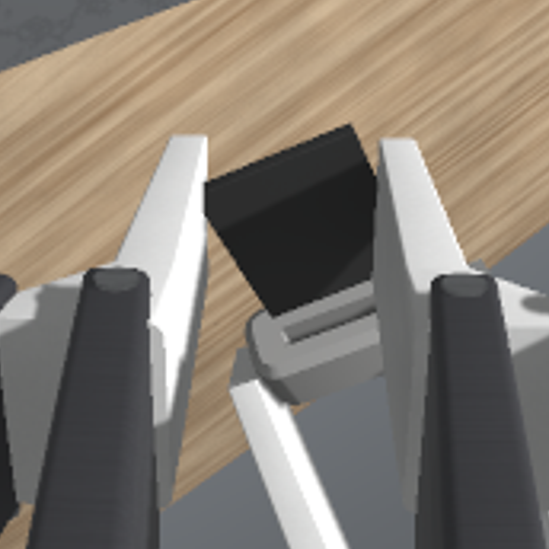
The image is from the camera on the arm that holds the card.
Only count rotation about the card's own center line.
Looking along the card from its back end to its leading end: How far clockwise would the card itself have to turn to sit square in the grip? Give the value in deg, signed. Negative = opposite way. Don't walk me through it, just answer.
+13
